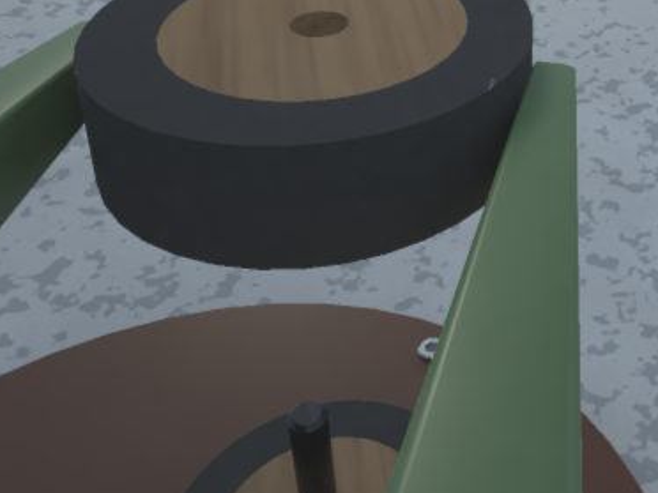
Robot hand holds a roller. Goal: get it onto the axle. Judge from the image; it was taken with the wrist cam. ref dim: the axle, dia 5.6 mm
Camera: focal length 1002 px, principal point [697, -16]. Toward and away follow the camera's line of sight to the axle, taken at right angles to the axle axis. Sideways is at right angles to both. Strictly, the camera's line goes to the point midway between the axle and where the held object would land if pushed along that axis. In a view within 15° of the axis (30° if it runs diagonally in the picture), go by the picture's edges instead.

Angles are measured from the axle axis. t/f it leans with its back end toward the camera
false
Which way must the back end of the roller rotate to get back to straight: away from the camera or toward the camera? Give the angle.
Toward the camera, 3°
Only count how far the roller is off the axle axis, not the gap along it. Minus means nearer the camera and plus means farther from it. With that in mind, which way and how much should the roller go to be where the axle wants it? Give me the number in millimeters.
+6.0 mm
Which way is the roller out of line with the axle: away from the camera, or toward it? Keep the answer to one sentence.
It is out of line toward the camera.
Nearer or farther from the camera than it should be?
nearer
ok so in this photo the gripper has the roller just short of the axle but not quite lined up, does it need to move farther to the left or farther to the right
farther to the left
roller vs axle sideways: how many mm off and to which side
6.4 mm, right
